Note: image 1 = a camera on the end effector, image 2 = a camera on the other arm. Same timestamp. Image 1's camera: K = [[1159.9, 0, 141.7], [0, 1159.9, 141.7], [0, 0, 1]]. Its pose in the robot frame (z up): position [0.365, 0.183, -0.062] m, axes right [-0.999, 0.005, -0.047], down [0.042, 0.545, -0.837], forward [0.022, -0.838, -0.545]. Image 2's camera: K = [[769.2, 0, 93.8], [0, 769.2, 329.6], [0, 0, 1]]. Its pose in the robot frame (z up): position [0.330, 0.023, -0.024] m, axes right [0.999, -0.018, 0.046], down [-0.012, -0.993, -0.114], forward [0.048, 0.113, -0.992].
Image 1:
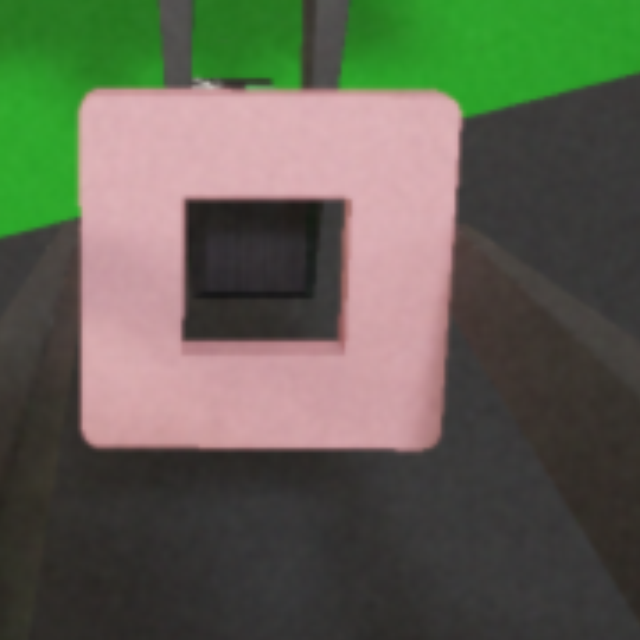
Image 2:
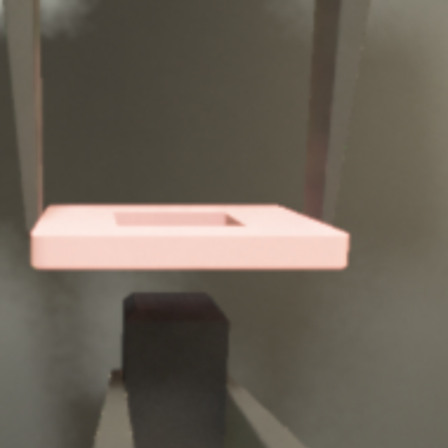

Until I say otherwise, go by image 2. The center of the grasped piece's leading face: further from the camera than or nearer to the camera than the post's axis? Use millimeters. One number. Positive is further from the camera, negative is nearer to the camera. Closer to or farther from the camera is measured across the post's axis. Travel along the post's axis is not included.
0
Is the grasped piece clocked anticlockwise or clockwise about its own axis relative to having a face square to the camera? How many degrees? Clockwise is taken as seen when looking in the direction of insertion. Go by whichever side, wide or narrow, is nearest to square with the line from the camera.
Anticlockwise, 6°
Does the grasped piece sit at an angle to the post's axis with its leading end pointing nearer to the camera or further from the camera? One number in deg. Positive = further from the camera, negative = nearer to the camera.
0
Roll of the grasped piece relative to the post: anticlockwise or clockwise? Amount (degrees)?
0°
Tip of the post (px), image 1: (255, 243)
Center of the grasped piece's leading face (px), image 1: (262, 265)
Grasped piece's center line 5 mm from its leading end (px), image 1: (265, 277)
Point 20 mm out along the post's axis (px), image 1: (268, 288)
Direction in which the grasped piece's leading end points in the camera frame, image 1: [0.01, -0.21, 0.98]
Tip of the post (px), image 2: (173, 300)
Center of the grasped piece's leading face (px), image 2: (174, 246)
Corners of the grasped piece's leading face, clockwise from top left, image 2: (49, 230), (276, 230), (350, 269), (30, 269)
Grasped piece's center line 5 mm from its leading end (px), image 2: (175, 220)
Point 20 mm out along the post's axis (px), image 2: (175, 195)
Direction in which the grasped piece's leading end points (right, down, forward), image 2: [0.00, 0.97, 0.25]
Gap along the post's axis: 10 mm
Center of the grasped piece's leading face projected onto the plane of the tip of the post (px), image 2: (173, 300)
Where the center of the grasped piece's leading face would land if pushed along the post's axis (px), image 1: (255, 243)
